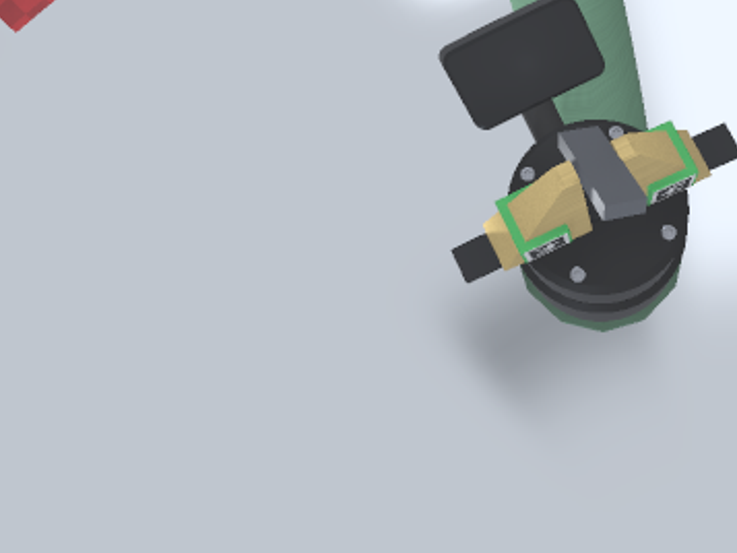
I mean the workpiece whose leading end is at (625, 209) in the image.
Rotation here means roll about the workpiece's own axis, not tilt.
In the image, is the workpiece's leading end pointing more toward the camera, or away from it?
Toward

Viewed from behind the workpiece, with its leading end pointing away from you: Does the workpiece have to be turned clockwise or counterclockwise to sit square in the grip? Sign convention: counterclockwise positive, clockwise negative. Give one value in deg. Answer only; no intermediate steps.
-20

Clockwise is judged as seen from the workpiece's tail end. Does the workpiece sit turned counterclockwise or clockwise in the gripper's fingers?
Counterclockwise
